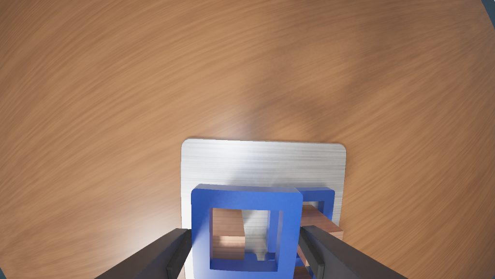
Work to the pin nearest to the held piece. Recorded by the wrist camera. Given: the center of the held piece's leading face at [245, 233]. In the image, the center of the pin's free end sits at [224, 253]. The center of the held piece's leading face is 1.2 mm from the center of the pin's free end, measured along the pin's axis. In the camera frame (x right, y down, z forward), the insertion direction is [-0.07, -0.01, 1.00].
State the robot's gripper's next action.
Tilt the held piece's tail end 3.1 degrees to the right, pivoting on its leading end. Move the held piece 8.8 mm to the left and 10.3 mm away from the viewer. Then push it straight on.
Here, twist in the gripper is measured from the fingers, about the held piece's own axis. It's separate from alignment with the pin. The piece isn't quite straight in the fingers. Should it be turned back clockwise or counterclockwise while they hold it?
It should be turned back counterclockwise, 3.8 degrees.
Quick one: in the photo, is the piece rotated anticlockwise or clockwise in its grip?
It's rotated clockwise in its grip.
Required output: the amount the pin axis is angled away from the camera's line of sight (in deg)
30.0
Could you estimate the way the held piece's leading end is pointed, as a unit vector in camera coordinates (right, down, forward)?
[-0.02, 0.00, 1.00]
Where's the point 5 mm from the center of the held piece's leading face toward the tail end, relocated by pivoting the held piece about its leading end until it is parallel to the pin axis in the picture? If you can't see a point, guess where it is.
[245, 238]
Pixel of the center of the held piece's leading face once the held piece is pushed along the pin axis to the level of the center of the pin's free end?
[244, 231]
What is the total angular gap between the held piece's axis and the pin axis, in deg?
3.1
